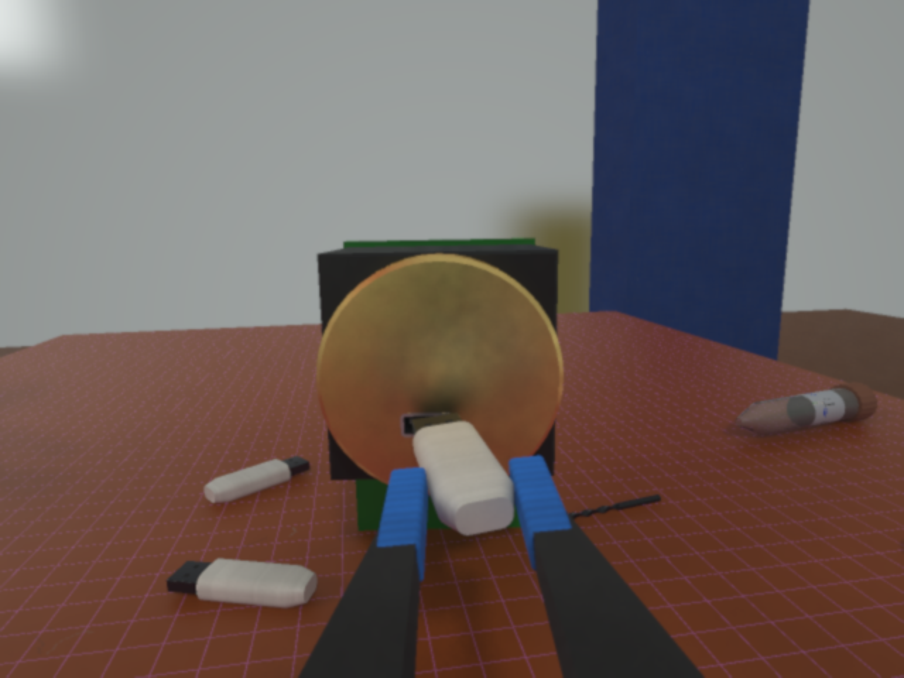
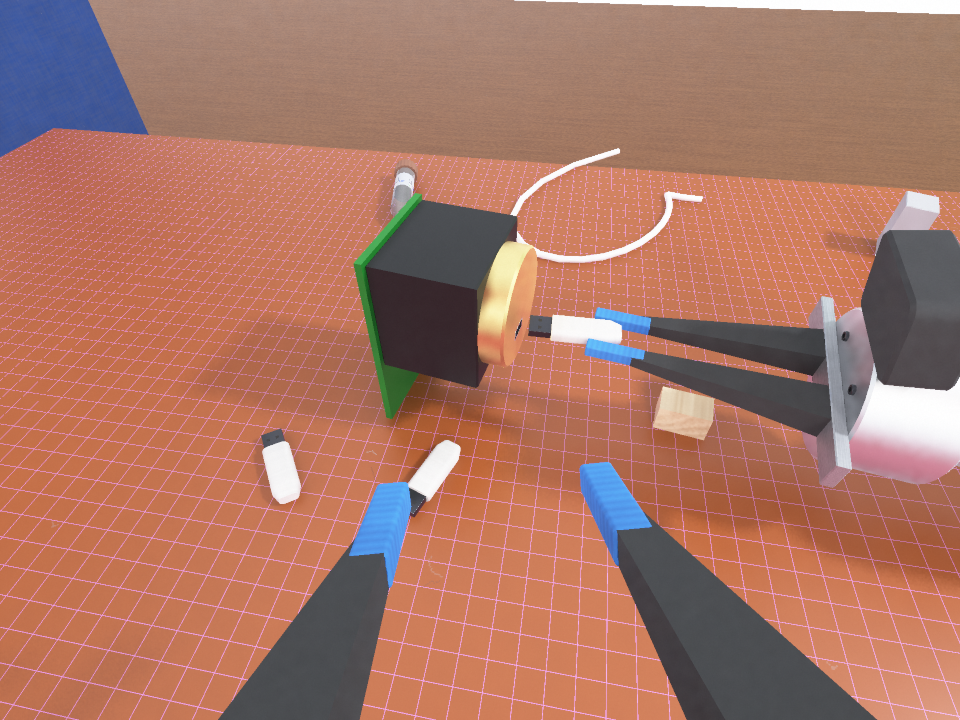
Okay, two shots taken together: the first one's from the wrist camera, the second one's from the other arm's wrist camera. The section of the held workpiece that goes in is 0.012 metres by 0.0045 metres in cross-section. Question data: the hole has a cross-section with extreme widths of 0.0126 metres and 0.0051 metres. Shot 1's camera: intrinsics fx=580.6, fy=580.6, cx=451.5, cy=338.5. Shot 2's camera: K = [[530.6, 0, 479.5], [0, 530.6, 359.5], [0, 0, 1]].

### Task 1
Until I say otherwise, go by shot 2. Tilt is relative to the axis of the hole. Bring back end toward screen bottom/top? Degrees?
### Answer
Toward screen bottom, 7°
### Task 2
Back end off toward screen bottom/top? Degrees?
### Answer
Toward screen top, 7°
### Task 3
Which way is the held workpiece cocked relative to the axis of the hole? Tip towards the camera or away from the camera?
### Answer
towards
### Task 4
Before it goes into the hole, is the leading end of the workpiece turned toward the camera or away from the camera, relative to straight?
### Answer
toward
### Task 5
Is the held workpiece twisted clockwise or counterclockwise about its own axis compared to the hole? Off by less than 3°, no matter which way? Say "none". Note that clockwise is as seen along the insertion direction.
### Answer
counterclockwise
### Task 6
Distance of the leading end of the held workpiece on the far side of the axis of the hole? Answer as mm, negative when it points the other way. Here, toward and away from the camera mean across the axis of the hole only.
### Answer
0
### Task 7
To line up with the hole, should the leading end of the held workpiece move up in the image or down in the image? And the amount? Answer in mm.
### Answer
down, 3 mm
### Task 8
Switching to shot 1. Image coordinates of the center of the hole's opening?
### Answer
(427, 424)
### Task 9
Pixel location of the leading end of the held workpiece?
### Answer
(435, 423)
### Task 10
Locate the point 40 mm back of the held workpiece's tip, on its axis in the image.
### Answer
(472, 493)
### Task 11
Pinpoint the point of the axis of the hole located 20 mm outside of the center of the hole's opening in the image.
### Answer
(424, 453)
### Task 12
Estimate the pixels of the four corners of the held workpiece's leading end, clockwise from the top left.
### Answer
(411, 419), (457, 412), (458, 428), (413, 435)
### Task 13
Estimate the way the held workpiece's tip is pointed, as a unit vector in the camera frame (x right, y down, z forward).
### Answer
[-0.21, -0.20, 0.96]
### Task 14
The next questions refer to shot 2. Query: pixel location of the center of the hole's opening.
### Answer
(518, 328)
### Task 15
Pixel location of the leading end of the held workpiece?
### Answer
(529, 325)
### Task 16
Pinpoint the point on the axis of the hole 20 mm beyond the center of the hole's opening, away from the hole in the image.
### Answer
(554, 336)
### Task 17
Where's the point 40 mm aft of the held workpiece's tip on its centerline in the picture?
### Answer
(603, 332)
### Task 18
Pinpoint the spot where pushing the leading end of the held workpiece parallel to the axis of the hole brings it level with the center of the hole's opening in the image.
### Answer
(519, 323)
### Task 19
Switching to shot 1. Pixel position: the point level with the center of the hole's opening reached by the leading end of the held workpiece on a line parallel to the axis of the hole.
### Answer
(435, 417)
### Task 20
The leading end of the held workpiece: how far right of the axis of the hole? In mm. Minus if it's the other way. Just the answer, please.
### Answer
2
